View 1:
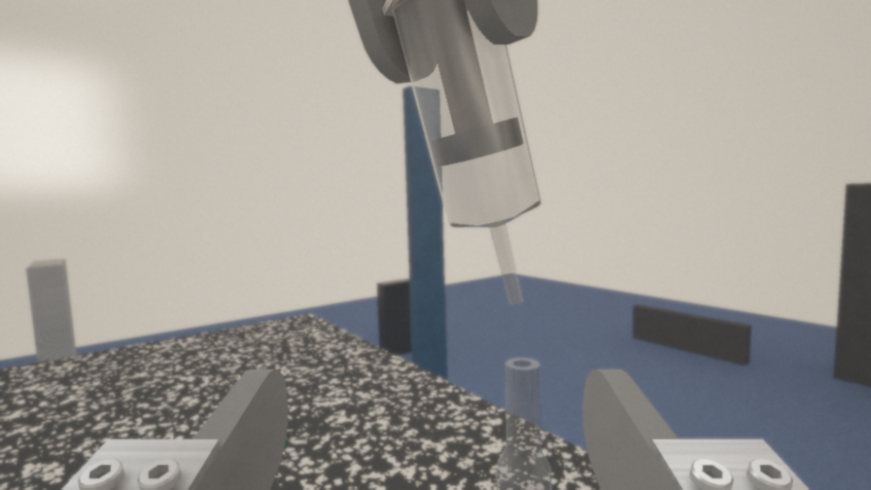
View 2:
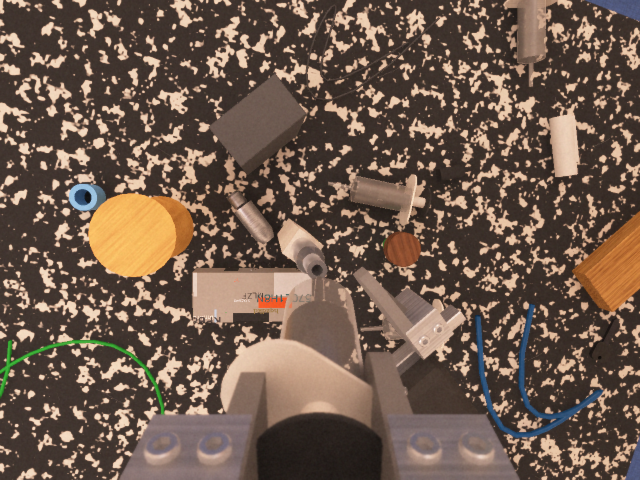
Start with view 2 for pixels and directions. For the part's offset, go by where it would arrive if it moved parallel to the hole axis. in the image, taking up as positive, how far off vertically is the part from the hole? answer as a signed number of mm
-1.1 mm
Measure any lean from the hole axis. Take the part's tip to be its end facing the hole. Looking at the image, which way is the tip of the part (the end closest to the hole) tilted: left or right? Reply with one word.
right
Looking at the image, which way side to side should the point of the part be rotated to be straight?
Left
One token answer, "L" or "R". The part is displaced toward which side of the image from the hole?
L
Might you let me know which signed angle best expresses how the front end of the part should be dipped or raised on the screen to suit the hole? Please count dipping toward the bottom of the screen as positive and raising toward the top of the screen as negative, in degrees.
+13°
